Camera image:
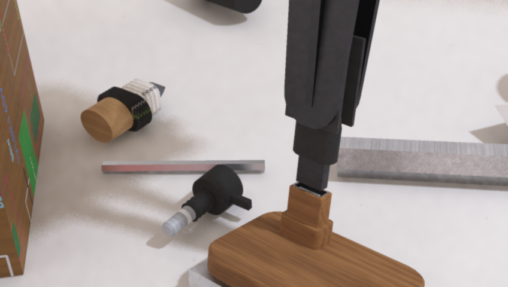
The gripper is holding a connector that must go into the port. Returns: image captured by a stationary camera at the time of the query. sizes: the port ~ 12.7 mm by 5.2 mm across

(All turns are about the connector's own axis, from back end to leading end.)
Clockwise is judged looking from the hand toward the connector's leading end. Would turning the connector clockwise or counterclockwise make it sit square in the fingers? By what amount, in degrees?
0.0°
